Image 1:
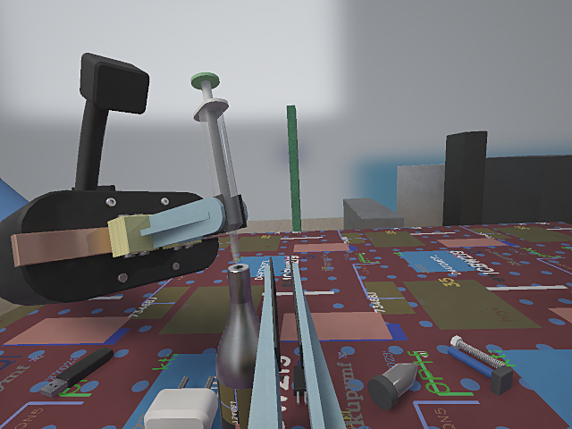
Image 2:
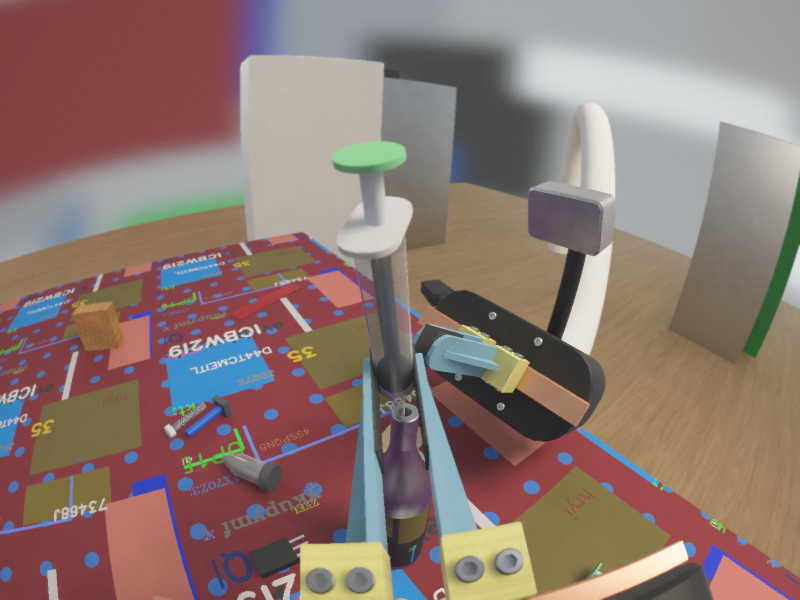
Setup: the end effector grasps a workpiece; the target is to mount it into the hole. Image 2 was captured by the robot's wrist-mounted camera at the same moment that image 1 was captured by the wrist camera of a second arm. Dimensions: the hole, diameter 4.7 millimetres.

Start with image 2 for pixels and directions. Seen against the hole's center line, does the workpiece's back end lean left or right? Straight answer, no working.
left

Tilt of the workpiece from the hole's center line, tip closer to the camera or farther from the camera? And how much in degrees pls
15 degrees farther

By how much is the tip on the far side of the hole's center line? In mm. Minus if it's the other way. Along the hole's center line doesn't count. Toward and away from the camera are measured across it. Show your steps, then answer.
Image 2: tip at (400, 413), hole at (405, 411)
Image 1: tip at (237, 262), hole at (238, 267)
Let g be the gap along the axis, d the offset away from image 2's camera, and s the offset to the right in image 2
s ≈ -1.7 mm
In image 2 it looks -0.8 mm out along the axis: 0.72 g + 0.7 d + 0.01 s = -0.8
In image 1 it looks 2.2 mm out along the axis: 0.95 g - 0.26 d - 0.2 s = 2.2
Solving: g = 1.3 mm, d = -2.4 mm
=> -2.4

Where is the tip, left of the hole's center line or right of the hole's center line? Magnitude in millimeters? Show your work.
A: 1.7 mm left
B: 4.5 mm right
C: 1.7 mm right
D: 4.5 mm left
Tip at (400, 413), hole at (405, 411)
Gap along the axis ≈ 1.3 mm
Pushed straight in, it lands at (399, 416)
Its miss has a component of 4.9 px left
Scale that way ≈ 2.82 px/mm
Offset = 4.9 / 2.82 = 1.7 mm
=> A
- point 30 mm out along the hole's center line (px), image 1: (232, 203)
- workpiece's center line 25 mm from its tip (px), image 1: (228, 210)
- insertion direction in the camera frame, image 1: [0.05, 0.98, 0.18]
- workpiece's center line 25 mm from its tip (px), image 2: (394, 371)
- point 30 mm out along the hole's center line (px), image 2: (409, 342)
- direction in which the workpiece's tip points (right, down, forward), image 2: [0.06, 0.74, 0.67]
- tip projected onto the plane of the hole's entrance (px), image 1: (237, 265)

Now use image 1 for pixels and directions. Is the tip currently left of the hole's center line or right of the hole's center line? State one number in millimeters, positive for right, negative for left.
-0.2
